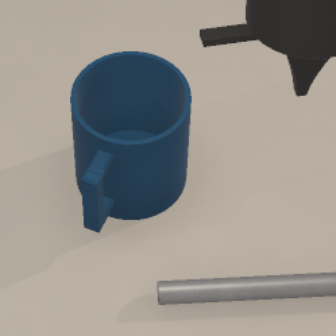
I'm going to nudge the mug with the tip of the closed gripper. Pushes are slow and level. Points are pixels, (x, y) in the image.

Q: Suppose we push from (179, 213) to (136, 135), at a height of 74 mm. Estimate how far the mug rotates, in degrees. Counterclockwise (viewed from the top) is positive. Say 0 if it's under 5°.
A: 0
